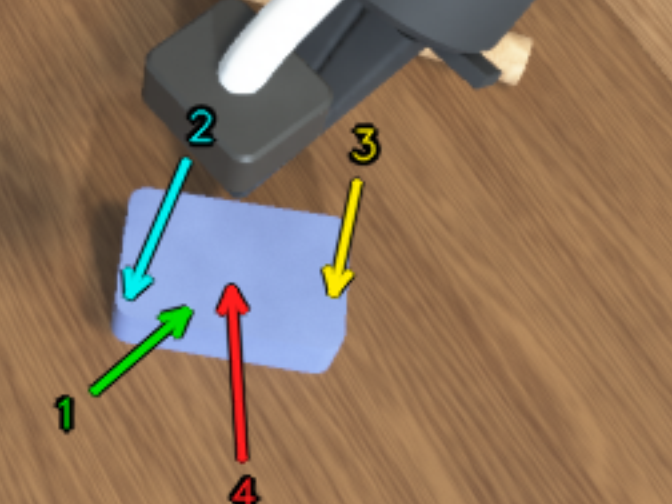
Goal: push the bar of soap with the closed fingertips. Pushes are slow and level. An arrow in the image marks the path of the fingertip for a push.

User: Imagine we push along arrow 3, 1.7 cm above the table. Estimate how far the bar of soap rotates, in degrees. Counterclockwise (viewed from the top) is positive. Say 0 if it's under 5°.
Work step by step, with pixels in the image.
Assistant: The push goes from (357, 182) to (333, 292).
In the image, it goes mostly down.
The center of mass is at (229, 279). Projected to the push's height, it's at (231, 274).
The push's line passes right of the center of mass.
Pushing down, right of the center of mass, turns it clockwise.
Answer: -21
